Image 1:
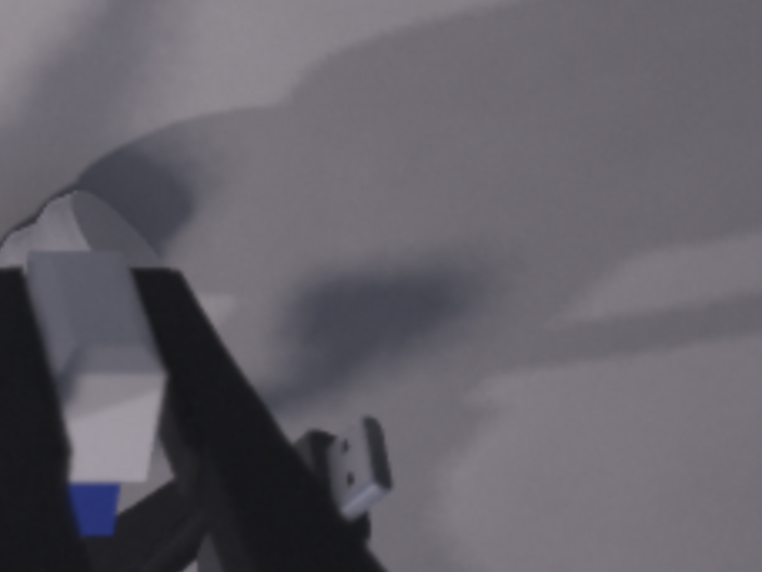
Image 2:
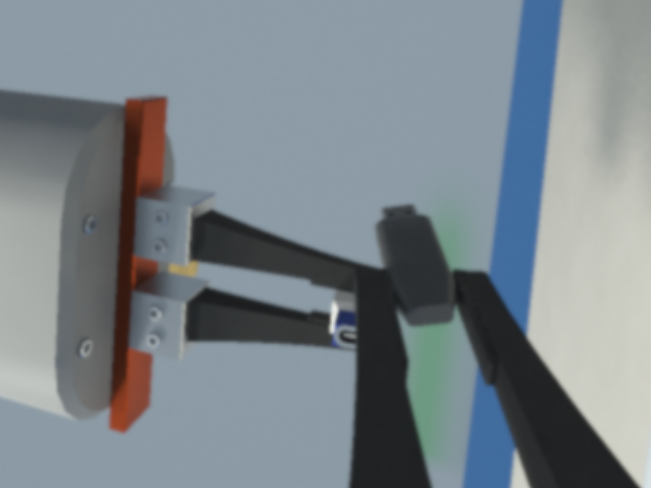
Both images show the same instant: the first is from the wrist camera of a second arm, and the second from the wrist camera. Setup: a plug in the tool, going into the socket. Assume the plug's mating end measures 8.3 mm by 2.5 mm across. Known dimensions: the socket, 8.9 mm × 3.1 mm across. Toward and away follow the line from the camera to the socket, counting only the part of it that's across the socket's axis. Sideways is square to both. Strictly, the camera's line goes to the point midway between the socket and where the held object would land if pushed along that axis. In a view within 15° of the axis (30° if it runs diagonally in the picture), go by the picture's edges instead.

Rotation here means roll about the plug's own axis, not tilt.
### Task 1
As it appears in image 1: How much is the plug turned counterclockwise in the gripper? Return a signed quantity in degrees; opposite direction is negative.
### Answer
-9
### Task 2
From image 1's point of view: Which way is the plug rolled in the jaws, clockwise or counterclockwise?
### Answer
clockwise
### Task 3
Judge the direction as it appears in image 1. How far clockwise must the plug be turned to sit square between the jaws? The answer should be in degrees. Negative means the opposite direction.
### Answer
-9
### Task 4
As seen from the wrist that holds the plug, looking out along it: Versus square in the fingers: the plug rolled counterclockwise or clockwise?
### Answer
counterclockwise
